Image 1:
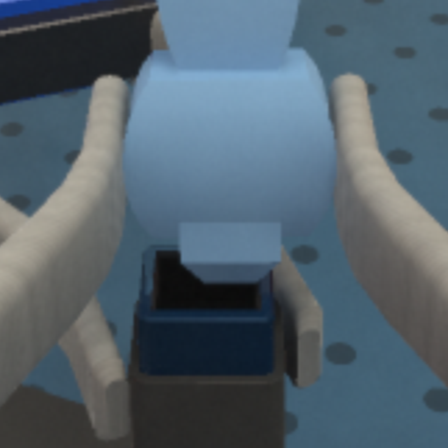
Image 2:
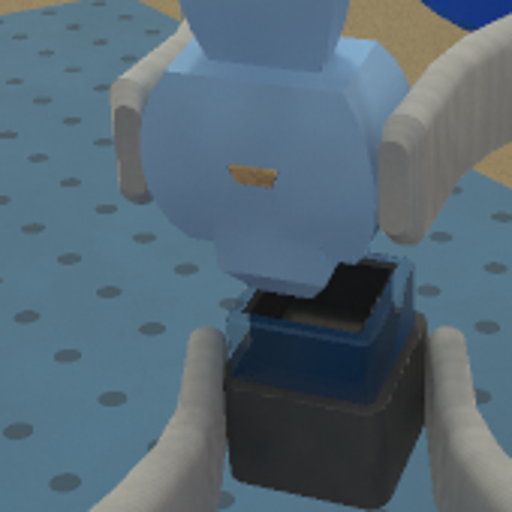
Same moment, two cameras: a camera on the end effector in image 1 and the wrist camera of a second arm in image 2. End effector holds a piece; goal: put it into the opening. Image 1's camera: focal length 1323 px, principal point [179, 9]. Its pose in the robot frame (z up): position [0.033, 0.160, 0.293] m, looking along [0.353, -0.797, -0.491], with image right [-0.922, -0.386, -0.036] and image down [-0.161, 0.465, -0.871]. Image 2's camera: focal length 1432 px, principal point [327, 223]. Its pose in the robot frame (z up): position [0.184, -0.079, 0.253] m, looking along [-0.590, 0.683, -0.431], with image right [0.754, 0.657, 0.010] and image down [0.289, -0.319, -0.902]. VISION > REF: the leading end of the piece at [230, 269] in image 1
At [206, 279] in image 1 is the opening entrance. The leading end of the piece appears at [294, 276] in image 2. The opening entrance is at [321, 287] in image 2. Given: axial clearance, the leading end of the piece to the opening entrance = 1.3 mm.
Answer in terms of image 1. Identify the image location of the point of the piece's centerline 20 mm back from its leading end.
[229, 133]
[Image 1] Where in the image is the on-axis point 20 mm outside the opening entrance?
[204, 148]
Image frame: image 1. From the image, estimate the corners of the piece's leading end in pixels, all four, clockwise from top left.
[205, 257], [255, 257], [256, 282], [204, 282]
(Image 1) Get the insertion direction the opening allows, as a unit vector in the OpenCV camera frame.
[0.02, 0.93, 0.37]
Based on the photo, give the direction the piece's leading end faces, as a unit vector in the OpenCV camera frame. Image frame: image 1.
[0.02, 0.95, 0.31]
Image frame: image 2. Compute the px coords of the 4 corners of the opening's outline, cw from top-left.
[289, 248], [392, 265], [357, 329], [248, 310]
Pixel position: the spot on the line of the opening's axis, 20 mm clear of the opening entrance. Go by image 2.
[312, 139]
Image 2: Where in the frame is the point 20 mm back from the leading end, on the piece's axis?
[279, 132]
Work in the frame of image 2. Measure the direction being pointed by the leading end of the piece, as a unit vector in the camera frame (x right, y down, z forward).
[0.07, 0.81, 0.59]
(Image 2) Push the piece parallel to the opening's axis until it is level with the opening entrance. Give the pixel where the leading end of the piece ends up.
[294, 285]
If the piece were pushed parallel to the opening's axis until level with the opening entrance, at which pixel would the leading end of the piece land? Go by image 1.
[230, 277]
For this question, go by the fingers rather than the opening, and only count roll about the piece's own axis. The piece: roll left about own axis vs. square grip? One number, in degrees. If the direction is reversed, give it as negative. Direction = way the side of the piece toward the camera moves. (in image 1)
0
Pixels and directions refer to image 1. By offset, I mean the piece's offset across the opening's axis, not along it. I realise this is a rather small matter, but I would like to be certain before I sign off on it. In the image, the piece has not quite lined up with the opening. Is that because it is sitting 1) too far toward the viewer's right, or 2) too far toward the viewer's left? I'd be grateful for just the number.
1
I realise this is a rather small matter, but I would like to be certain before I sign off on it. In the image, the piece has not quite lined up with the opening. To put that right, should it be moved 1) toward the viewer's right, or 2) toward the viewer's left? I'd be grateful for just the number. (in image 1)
2
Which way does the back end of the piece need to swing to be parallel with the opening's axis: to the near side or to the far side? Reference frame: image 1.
near side
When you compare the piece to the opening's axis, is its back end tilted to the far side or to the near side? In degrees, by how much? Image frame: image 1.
far side, 3°
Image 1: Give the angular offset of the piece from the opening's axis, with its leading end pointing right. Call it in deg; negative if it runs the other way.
0
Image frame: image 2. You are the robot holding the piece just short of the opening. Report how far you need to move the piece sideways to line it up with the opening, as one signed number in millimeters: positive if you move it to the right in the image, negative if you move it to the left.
+3.2 mm
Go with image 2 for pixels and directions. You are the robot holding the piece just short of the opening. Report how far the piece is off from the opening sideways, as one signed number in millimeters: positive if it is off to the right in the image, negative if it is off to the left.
-3.2 mm
